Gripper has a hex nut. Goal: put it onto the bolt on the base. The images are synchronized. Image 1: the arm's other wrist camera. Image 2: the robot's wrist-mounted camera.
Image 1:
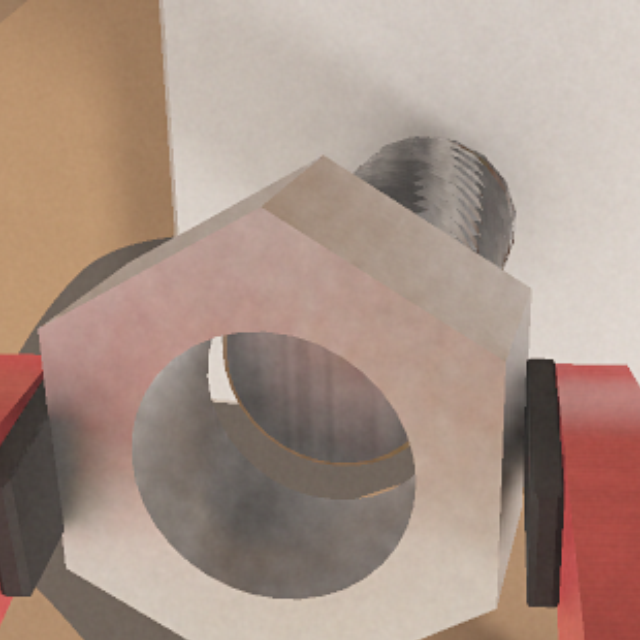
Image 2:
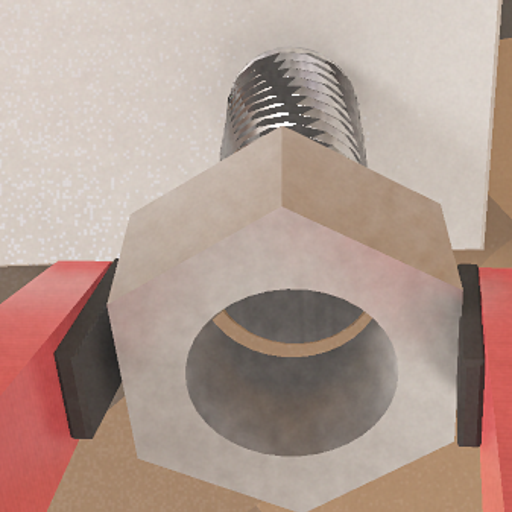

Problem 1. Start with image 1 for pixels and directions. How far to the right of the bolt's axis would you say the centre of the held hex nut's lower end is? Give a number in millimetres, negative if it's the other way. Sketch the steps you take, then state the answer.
Leading end at [329, 385], bolt at [333, 362]
Gap along the axis ≈ 2.6 mm
Pushed straight on, it lands at [337, 374]
Its miss has a component of 3.2 px to the right
Scale that way ≈ 11.88 px/mm
Offset = 3.2 / 11.88 = 0.3 mm
Final answer: +0.3
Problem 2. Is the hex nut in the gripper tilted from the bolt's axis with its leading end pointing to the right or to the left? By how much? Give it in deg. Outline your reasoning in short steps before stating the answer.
Leading end at [329, 385]
10 mm back along its center line: [297, 433]
If it were straight, that would be at [297, 433]
The difference has a component of 0.0 px to the left
At about 13.15 px/mm, that's 0.0 / 13.15 = 0.0 mm
Its back end leans asin(0.0 / 10) = 0° that way
Final answer: 0 degrees
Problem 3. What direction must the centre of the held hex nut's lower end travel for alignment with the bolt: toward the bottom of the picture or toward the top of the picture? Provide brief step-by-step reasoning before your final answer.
Leading end at [329, 385], bolt at [333, 362]
Gap along the axis ≈ 2.6 mm
Pushed straight on, it lands at [337, 374]
Its miss has a component of 12.4 px toward the bottom of the picture
Scale that way ≈ 11.48 px/mm
Offset = 12.4 / 11.48 = 1.1 mm
Final answer: Up
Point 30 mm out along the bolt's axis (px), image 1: [221, 523]
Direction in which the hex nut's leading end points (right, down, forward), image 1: [0.15, -0.42, 0.90]
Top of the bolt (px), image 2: [295, 278]
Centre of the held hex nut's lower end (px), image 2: [292, 282]
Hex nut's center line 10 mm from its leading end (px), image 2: [292, 335]
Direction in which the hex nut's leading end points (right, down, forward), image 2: [-0.10, -0.60, 0.79]
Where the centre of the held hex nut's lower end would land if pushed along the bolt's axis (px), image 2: [292, 270]
